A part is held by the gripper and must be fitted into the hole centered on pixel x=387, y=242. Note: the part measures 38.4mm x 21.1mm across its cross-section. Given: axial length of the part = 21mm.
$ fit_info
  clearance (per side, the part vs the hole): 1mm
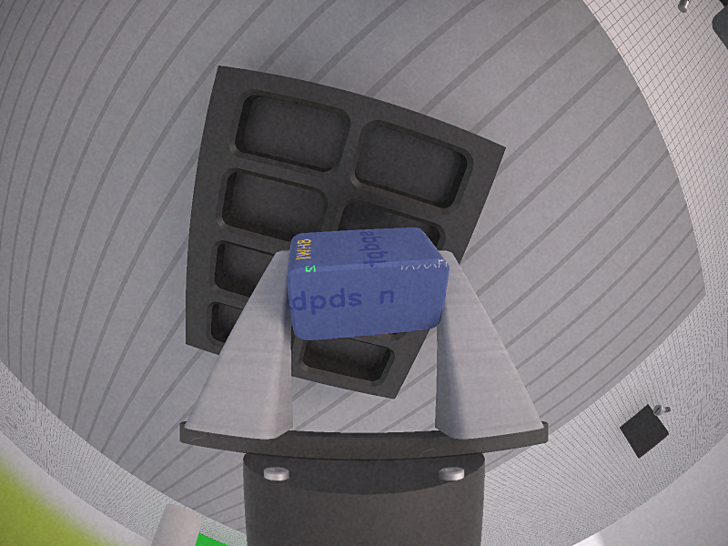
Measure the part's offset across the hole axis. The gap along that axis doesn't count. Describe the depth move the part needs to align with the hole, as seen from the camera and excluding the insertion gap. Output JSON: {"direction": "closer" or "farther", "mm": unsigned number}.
{"direction": "farther", "mm": 7.4}
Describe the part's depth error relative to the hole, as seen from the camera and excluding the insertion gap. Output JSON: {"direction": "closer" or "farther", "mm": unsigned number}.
{"direction": "closer", "mm": 7.4}
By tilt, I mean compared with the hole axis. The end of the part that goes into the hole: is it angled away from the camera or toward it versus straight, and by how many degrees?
Toward the camera, 5°
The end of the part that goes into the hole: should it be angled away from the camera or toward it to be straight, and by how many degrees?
Away from the camera, 5°
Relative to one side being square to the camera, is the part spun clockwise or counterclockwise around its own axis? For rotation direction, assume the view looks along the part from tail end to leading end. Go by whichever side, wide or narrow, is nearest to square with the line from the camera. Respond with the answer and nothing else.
Clockwise
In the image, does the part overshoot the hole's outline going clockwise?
No.
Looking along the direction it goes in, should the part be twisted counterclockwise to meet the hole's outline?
No.
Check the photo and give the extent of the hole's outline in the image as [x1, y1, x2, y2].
[330, 201, 444, 281]
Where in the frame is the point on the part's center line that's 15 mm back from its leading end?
(366,289)
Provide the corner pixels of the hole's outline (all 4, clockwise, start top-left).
(345,201), (444,231), (424,281), (330,255)
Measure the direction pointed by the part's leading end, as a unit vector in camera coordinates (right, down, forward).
[-0.14, -0.49, 0.86]
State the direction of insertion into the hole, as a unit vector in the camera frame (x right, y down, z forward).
[0.00, -0.42, 0.91]
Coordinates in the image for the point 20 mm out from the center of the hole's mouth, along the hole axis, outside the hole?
(390,263)
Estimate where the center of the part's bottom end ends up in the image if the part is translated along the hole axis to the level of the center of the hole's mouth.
(360,226)
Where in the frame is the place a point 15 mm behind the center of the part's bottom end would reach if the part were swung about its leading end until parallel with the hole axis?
(358,285)
